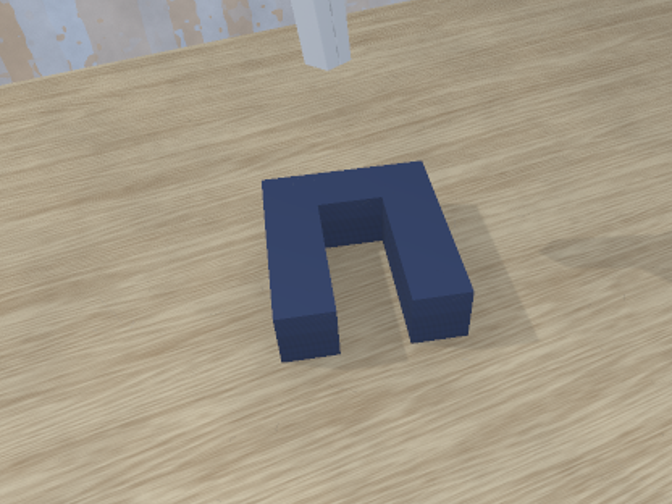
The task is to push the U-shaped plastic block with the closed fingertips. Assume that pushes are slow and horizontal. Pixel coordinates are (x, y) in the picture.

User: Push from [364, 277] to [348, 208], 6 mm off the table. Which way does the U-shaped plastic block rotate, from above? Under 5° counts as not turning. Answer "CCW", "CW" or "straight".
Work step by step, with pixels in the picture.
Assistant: In the picture, it goes mostly up.
The center of mass is at [356, 245]. Projected to the push's height, it's at [357, 258].
The push's line passes through the center of mass.
Pushing up, through the center of mass, slides it with almost no turn.
Answer: straight
